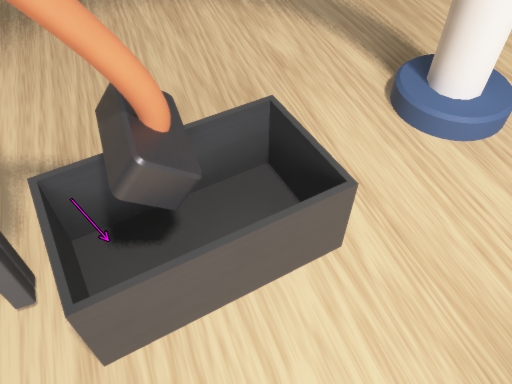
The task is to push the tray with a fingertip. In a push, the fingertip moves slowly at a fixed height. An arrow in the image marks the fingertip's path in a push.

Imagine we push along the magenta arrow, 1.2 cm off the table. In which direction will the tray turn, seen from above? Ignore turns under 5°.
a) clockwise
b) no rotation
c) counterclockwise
c
